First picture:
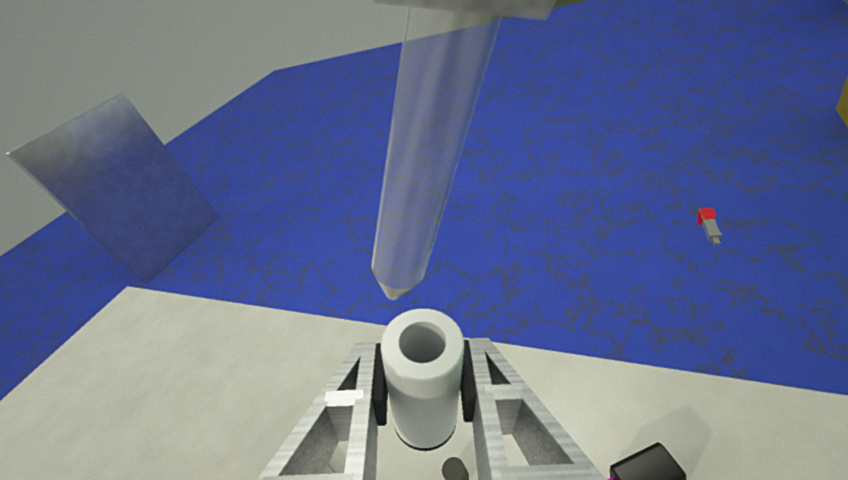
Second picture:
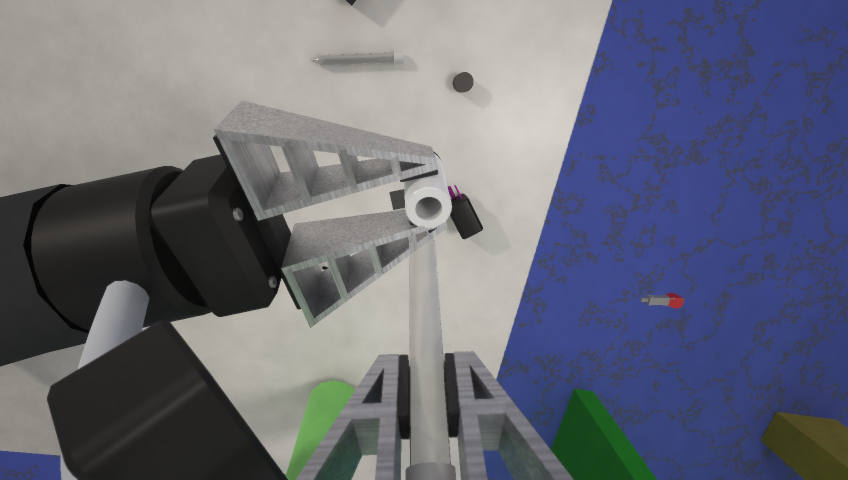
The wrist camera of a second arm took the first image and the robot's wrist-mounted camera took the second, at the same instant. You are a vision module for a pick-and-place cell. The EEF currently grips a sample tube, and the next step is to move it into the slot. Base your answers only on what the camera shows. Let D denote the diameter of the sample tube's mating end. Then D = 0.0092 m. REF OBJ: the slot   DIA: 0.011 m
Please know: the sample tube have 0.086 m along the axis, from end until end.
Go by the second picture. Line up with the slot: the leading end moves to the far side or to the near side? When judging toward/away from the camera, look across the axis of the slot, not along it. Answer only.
far side
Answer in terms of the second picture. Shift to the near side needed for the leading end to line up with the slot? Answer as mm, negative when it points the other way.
-5
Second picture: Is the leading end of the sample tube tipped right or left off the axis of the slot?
right
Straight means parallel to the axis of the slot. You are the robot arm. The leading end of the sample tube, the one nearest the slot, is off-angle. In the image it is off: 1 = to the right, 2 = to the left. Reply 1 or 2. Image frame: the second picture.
1
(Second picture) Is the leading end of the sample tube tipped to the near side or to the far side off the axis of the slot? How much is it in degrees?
near side, 12°
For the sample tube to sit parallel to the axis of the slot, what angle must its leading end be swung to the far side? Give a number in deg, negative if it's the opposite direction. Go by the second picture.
12
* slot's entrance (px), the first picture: (422, 341)
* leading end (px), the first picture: (392, 294)
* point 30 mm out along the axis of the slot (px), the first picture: (419, 248)
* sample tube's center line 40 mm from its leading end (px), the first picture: (436, 95)
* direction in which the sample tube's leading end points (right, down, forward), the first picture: [-0.18, 0.67, 0.72]
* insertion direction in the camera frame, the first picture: [0.02, 0.72, 0.69]
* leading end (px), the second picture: (421, 227)
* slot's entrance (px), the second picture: (428, 208)
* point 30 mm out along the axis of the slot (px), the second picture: (434, 252)
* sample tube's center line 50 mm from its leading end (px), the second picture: (426, 357)
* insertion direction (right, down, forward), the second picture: [-0.06, -0.56, 0.82]
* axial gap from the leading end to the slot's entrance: 21 mm
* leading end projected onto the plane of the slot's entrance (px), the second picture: (418, 199)
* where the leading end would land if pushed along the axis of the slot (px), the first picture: (399, 354)
